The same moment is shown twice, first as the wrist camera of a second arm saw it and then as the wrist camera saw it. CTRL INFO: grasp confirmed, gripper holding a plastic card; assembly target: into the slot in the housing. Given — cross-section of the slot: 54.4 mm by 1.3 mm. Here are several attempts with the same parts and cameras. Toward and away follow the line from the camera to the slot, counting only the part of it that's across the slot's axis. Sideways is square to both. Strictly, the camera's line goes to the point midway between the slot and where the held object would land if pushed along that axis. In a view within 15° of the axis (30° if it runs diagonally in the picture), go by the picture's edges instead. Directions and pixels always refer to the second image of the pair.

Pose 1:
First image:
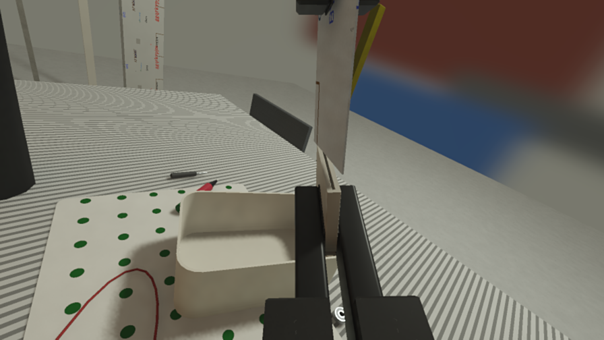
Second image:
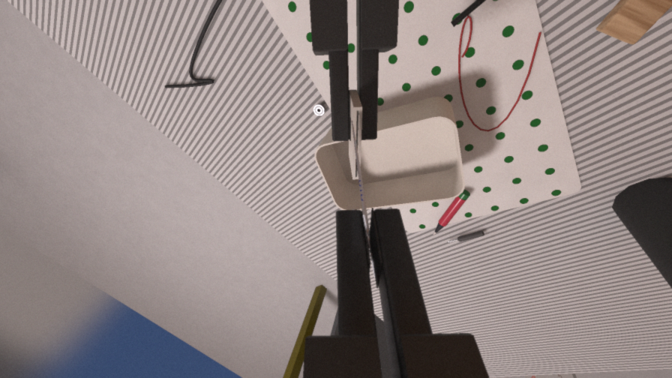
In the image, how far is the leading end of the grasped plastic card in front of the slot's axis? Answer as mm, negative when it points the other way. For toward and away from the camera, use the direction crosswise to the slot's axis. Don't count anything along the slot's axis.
-3.7
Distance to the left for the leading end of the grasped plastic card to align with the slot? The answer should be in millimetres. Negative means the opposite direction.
-0.8
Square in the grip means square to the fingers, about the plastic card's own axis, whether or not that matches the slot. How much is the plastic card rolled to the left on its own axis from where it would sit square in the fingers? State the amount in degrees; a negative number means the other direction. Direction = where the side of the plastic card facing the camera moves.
+9
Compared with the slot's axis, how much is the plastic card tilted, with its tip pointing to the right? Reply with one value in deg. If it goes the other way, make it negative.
+2
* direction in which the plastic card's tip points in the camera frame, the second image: [0.00, -0.67, 0.74]
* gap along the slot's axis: 2.8 mm

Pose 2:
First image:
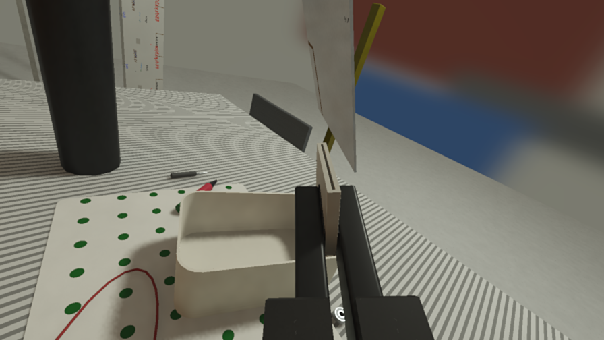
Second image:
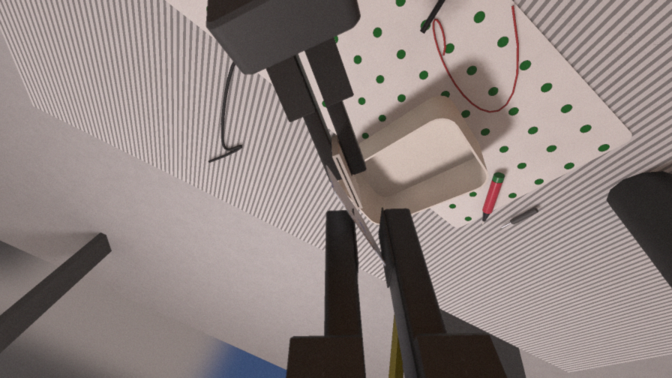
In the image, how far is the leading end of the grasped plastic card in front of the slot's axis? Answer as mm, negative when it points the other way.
+2.5
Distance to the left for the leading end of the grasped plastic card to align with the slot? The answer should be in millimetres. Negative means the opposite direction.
-3.6
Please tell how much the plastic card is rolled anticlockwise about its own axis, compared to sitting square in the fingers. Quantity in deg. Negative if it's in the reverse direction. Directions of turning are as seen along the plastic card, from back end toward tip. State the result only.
+32
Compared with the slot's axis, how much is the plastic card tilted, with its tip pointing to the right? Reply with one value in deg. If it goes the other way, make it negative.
-5
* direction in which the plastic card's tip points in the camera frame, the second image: [-0.06, -0.23, 0.97]
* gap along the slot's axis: 16.5 mm

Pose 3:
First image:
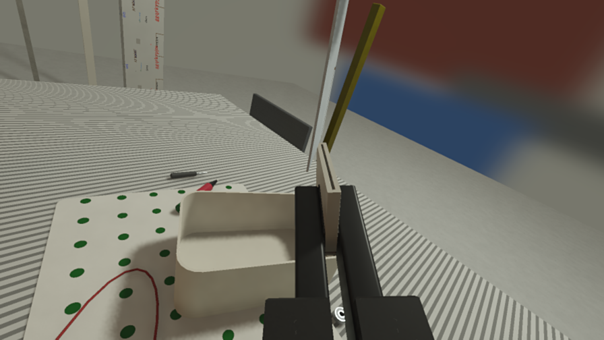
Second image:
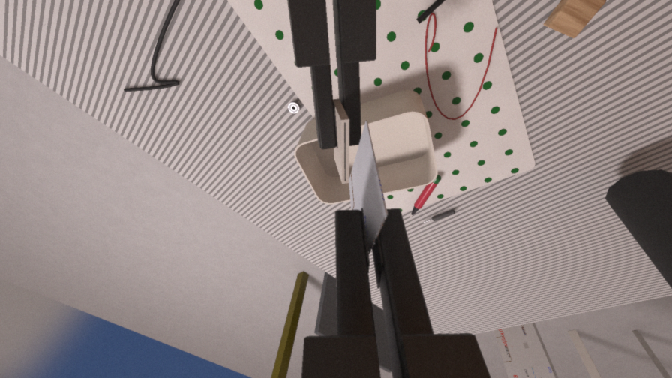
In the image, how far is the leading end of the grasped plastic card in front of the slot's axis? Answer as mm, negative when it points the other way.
+5.2
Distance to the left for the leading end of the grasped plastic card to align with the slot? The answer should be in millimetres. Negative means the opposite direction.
+8.8
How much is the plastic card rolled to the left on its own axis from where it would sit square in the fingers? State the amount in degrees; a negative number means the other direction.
-12
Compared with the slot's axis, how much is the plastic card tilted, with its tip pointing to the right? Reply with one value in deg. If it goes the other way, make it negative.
+9
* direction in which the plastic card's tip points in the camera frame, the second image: [0.00, -0.67, 0.74]
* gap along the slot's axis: 11.3 mm
